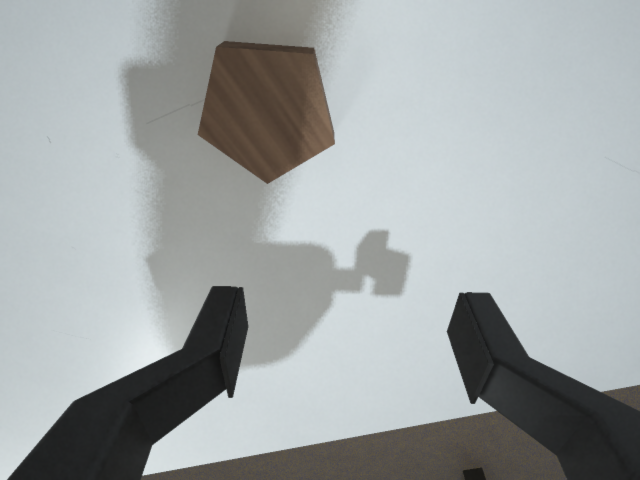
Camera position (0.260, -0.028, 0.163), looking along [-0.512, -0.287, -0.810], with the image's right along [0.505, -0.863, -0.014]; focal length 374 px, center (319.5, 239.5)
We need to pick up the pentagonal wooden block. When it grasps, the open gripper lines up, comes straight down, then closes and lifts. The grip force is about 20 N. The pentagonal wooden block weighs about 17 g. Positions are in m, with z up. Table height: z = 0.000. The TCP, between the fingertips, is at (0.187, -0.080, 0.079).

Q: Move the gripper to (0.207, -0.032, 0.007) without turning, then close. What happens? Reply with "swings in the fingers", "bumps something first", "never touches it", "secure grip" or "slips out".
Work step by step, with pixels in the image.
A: Open fingertips: (187, 109) and (347, 113)
Their height above the table: 0.007 m
Way in: clear.
The fingers overlap it by 0.007 m from their tips.
Width at the pads: 0.055 m
Once gripped, the pads press on it about 10° from head-on.
Weight: about 17 g
Center of mass: (268, 112), 0.001 m horizontally from the middle of where it's gripped
The pads can hold that.
Answer: secure grip

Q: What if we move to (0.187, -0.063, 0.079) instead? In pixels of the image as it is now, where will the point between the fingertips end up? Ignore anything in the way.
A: (302, 289)

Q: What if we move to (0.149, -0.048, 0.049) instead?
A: (230, 284)

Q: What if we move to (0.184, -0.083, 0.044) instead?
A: (345, 253)

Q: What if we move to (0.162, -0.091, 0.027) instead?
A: (335, 270)

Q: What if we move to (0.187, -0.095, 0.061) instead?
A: (380, 289)
